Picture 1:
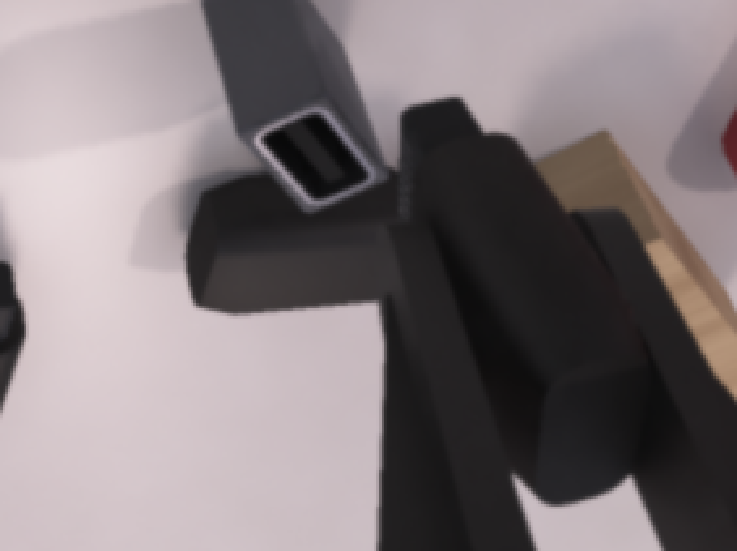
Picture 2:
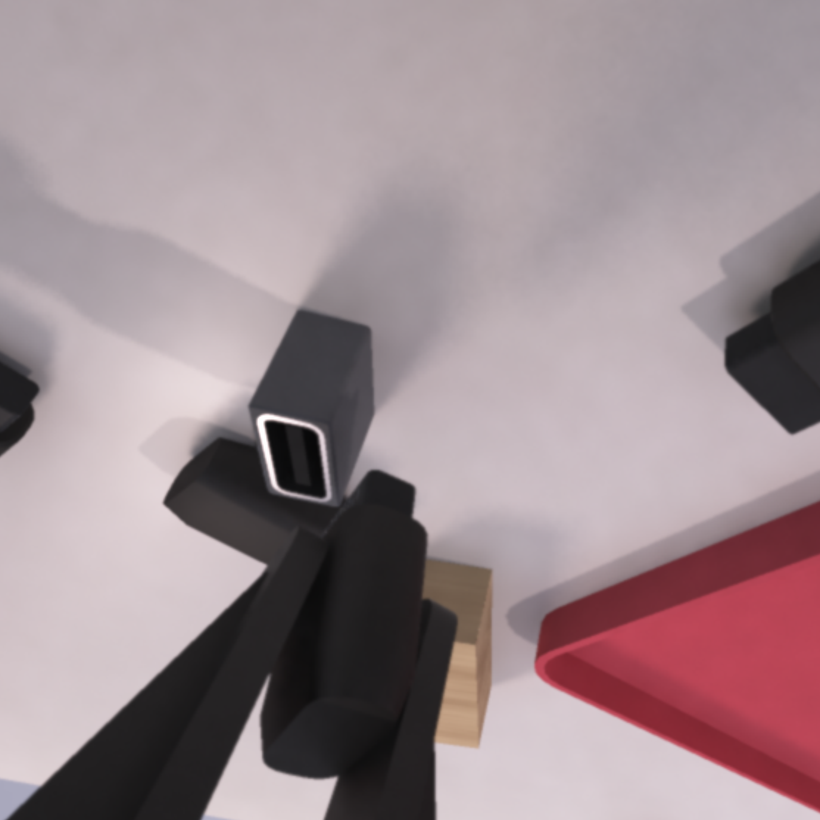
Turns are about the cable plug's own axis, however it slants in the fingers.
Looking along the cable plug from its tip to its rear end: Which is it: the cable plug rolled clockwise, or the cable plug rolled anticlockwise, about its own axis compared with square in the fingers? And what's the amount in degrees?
2° clockwise
